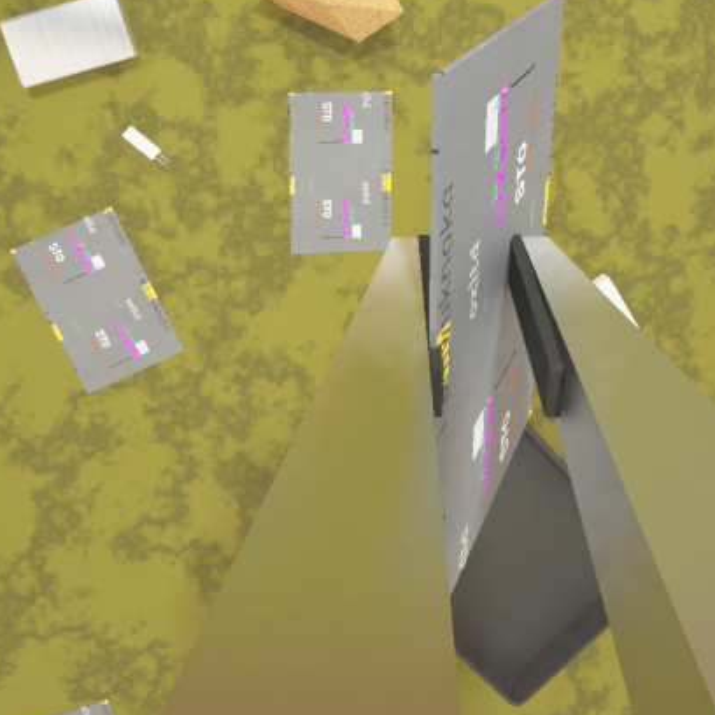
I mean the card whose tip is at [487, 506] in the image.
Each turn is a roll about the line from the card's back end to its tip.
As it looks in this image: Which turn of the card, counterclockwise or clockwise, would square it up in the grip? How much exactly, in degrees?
25° counterclockwise
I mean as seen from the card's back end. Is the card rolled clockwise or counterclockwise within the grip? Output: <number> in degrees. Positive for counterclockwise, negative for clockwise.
-25
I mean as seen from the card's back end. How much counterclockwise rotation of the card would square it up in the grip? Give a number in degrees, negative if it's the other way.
+25
